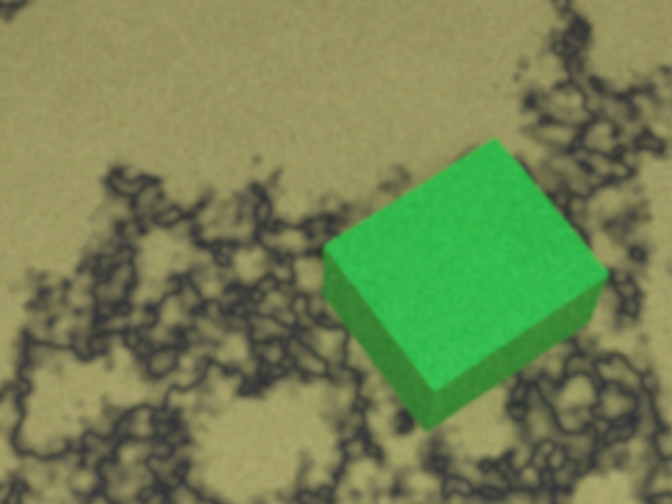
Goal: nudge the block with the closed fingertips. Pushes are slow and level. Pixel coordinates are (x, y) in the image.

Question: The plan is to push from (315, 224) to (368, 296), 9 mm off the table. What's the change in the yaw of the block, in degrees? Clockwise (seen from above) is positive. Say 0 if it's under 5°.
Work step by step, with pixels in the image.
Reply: In the image, it goes mostly down.
The center of mass is at (460, 284). Projected to the push's height, it's at (458, 298).
The push's line passes left of the center of mass.
Pushing down, left of the center of mass, turns it counterclockwise.
Answer: -21
